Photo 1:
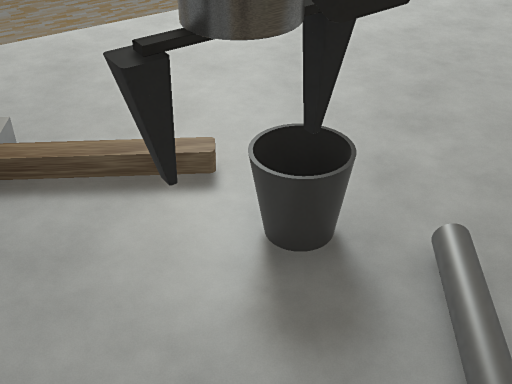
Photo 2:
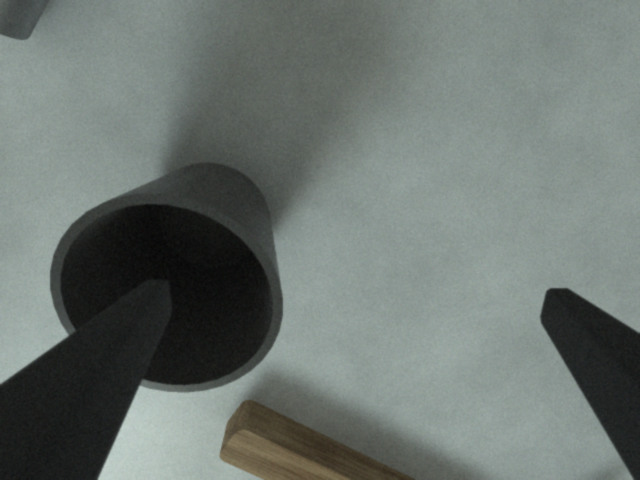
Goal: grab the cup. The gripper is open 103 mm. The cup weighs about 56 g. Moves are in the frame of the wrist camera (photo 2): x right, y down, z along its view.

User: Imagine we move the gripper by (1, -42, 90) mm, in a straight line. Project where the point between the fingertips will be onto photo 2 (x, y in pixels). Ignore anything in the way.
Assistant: (344, 183)

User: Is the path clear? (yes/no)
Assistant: no

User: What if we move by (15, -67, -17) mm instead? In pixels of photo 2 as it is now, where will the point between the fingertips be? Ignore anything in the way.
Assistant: (424, 30)

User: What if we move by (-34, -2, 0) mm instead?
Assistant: (232, 292)

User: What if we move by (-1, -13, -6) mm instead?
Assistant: (352, 253)

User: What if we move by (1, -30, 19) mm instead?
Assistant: (355, 196)

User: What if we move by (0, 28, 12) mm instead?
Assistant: (353, 388)

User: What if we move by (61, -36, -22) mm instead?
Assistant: (625, 157)

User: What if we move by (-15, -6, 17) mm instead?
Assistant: (304, 274)
